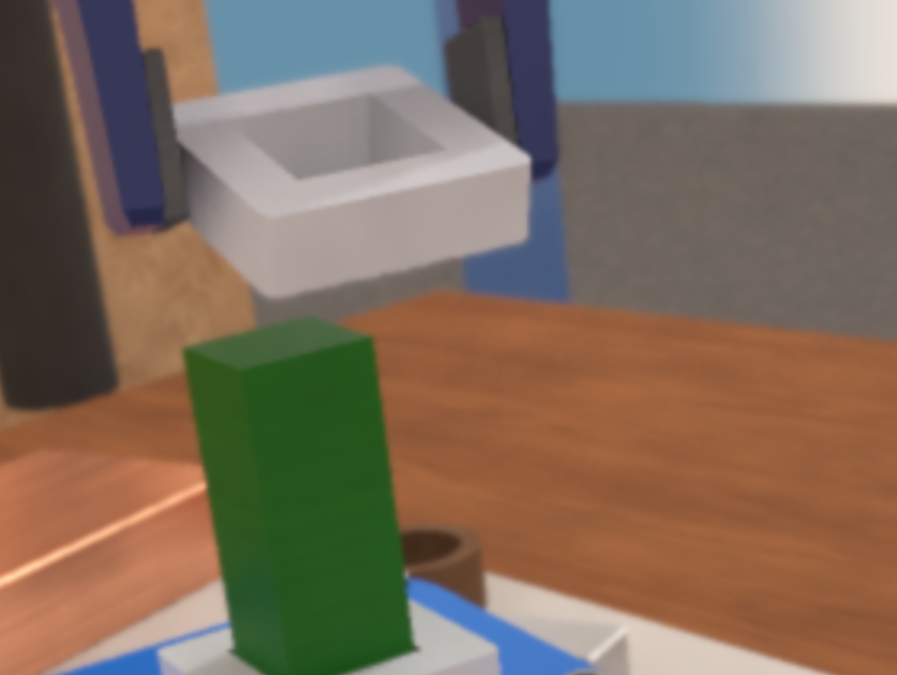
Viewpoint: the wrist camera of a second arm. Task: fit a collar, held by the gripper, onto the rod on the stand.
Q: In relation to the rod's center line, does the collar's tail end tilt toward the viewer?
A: Yes
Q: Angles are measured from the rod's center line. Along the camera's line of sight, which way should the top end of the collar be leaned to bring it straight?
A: Away from the camera
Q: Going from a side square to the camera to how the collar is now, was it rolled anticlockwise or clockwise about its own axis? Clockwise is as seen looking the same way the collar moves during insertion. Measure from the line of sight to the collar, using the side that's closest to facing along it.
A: Anticlockwise
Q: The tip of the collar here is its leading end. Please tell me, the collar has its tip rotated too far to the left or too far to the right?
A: Too far to the left.
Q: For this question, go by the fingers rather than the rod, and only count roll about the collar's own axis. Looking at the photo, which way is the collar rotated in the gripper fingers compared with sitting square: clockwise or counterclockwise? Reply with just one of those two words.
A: counterclockwise
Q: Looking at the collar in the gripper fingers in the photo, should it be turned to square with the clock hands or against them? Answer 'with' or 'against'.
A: with
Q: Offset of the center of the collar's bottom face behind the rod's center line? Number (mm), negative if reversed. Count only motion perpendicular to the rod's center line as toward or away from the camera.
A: 2
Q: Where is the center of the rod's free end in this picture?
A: [275, 341]
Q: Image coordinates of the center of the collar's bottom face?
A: [336, 214]
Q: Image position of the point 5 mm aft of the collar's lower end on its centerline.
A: [335, 171]
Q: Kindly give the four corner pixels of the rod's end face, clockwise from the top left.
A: [181, 347], [308, 316], [373, 336], [239, 369]
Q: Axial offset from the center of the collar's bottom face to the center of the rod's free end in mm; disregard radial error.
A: 13 mm
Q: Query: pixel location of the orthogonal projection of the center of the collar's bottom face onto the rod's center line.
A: [258, 227]
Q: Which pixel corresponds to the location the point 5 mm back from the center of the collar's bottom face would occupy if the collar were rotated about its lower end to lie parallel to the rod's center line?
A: [329, 168]
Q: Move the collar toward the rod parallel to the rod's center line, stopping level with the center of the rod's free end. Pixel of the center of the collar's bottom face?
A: [351, 327]
